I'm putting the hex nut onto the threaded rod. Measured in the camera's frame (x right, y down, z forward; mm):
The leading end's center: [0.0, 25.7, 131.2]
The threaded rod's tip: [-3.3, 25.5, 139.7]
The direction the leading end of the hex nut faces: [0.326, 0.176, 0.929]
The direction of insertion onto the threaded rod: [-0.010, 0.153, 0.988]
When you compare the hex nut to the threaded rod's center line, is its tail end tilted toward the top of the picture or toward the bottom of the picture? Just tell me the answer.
up
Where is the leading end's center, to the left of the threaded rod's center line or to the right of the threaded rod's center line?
right
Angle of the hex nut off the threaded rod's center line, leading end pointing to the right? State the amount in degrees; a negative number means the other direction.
20
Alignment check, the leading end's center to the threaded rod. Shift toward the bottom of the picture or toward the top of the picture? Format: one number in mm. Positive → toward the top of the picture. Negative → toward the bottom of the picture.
1.5
